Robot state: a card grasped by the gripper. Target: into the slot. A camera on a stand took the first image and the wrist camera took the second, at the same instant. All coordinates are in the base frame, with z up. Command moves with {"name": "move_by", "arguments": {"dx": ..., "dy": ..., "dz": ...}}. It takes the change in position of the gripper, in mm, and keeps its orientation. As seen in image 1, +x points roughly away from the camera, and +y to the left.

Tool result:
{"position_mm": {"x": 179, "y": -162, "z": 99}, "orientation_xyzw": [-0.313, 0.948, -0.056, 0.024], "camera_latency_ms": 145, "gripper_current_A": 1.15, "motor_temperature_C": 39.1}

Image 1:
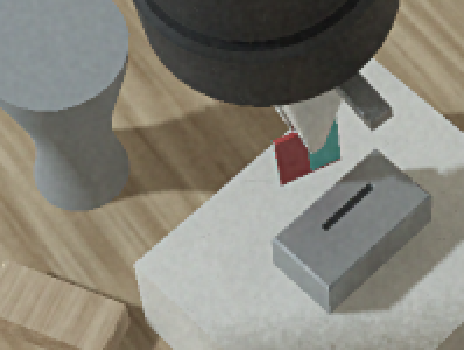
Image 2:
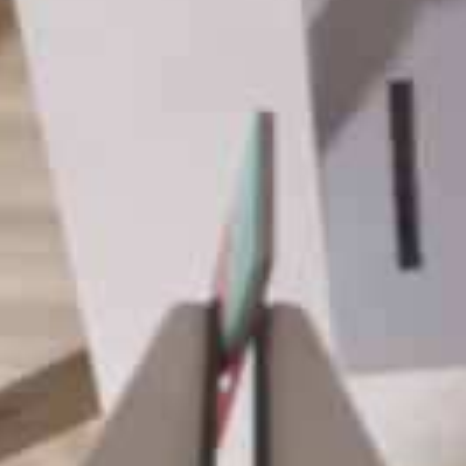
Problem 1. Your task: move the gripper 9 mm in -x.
{"name": "move_by", "arguments": {"dx": -9, "dy": 0, "dz": 0}}

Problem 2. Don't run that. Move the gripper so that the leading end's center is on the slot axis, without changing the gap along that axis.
{"name": "move_by", "arguments": {"dx": -14, "dy": -13, "dz": 0}}

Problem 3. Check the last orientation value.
[-0.313, 0.948, -0.056, 0.024]
